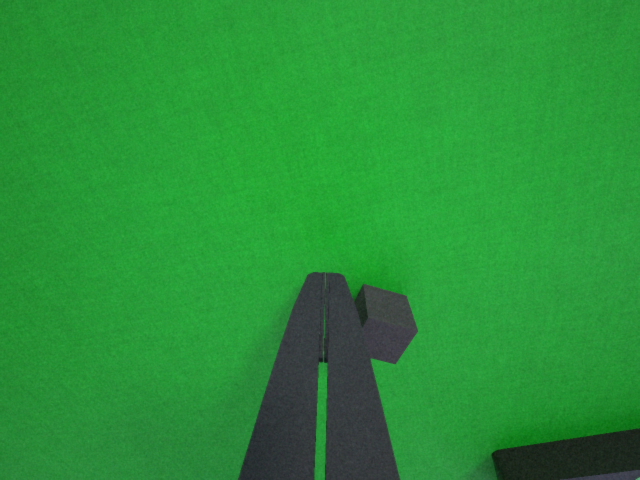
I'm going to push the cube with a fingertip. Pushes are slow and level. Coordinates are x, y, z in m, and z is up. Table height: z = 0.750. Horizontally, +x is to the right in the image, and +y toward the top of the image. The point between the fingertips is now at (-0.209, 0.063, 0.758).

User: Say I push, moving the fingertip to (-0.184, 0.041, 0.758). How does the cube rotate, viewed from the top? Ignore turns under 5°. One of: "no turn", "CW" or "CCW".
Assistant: CW

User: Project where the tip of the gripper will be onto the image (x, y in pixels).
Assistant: (381, 317)

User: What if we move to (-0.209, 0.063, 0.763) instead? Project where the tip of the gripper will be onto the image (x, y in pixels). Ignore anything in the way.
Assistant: (325, 282)

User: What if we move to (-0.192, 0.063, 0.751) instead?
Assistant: (367, 265)
